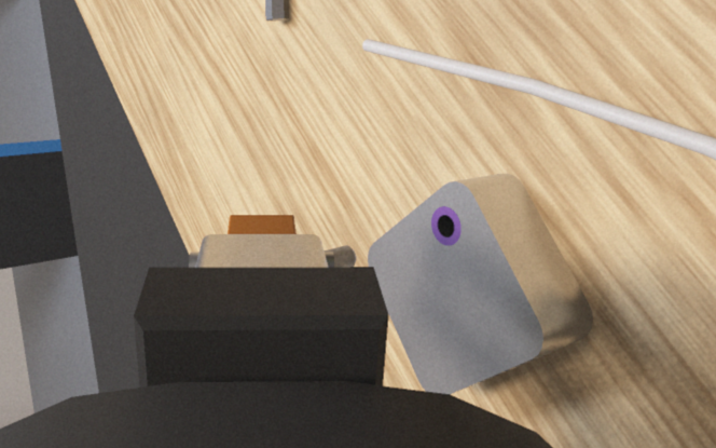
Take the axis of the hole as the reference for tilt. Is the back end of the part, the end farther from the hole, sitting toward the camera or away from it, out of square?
Away from it
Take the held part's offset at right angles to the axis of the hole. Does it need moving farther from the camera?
Yes.
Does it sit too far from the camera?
No.
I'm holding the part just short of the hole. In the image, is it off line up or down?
down
